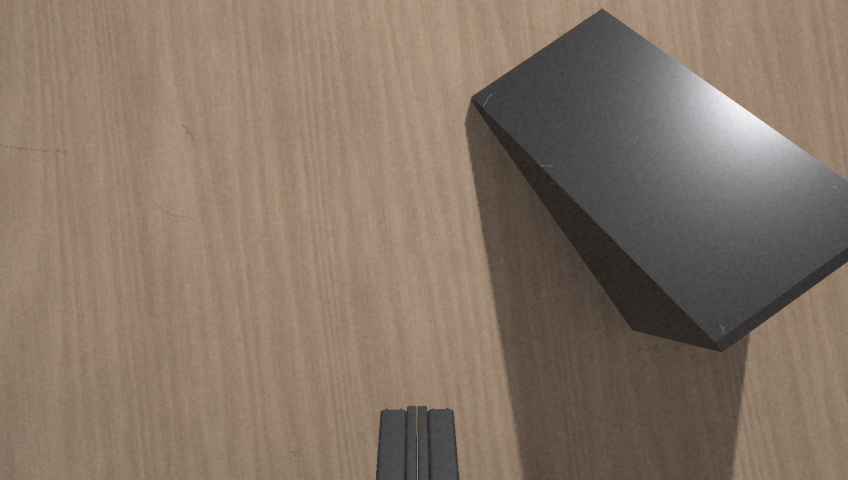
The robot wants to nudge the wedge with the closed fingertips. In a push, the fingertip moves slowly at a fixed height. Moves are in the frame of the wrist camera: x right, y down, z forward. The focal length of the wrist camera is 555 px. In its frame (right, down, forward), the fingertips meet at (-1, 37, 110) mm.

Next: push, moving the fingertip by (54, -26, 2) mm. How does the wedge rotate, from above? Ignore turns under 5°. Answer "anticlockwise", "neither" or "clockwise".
anticlockwise

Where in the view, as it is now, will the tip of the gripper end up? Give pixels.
(685, 296)

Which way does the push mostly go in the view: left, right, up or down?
right

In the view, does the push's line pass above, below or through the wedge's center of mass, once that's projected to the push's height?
Below it

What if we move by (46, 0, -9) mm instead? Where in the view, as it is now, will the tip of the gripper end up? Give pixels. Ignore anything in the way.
(665, 443)
